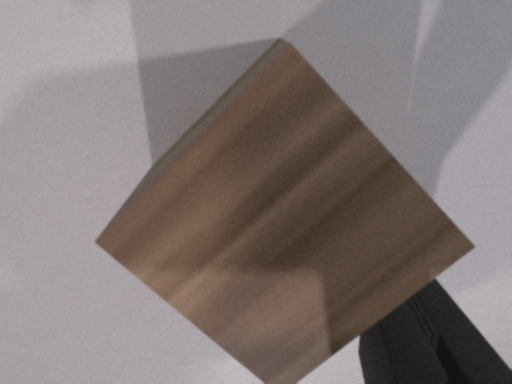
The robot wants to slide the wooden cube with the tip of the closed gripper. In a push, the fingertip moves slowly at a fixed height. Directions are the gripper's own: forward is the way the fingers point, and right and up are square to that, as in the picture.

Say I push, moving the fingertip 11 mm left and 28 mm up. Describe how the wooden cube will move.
It slides, and turns counterclockwise by about 25° (seen from above).

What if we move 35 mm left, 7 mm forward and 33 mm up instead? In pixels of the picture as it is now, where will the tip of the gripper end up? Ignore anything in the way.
[236, 163]

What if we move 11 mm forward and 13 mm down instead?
[378, 333]

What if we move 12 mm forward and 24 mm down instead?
[373, 366]

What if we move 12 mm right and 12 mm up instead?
[456, 265]
